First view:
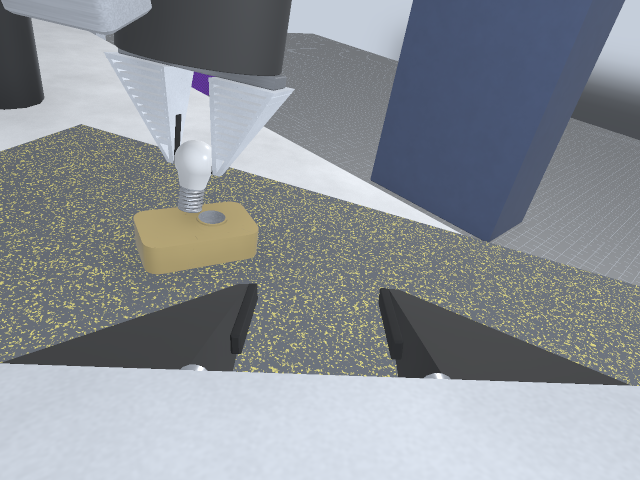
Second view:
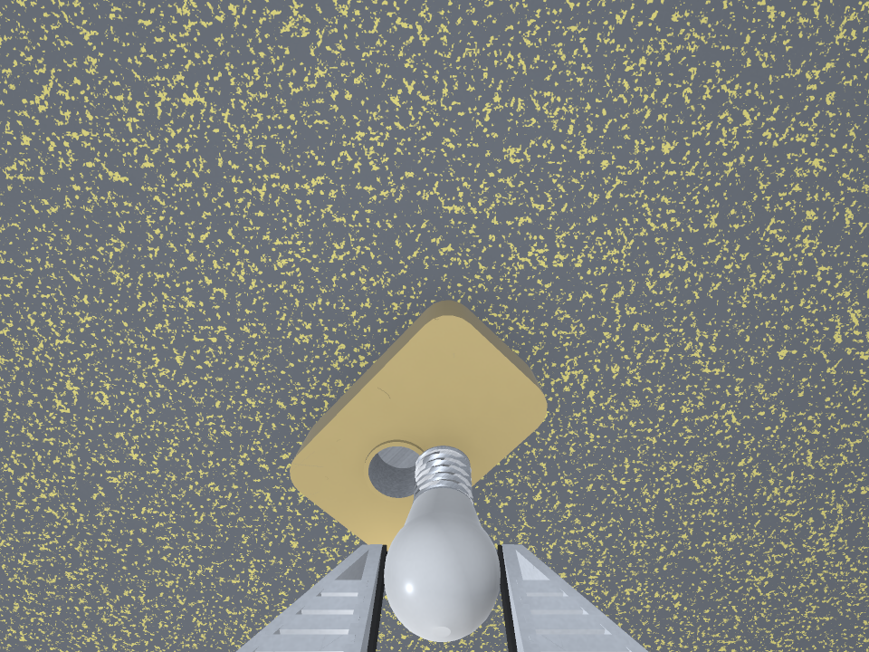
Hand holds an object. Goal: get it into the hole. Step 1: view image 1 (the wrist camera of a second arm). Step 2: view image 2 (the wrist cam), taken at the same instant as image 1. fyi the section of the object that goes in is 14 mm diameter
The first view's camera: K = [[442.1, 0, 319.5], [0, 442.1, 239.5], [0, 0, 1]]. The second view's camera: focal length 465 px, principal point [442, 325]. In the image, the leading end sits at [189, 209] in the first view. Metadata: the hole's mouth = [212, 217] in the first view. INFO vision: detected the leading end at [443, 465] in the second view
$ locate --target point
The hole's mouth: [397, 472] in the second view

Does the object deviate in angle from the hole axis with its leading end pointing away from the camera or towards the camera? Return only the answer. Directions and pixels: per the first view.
Towards
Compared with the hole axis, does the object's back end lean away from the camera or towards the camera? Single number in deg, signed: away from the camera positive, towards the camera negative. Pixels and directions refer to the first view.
10
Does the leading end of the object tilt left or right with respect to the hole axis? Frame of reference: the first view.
Left
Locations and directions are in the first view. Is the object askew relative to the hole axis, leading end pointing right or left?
Left
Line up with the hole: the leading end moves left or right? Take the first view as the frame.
Right
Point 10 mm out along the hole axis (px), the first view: [212, 202]
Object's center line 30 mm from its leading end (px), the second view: [442, 578]
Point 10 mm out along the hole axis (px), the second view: [393, 496]
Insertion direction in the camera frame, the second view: [0.00, -0.27, 0.96]
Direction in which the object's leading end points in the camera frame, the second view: [0.01, -0.46, 0.89]
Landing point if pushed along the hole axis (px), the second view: [443, 457]
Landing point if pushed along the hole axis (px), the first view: [189, 214]
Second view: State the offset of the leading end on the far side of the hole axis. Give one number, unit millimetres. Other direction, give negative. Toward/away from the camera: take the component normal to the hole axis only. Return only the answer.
-5.6
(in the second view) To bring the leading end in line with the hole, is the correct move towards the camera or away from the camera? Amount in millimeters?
Away, 5.6 mm
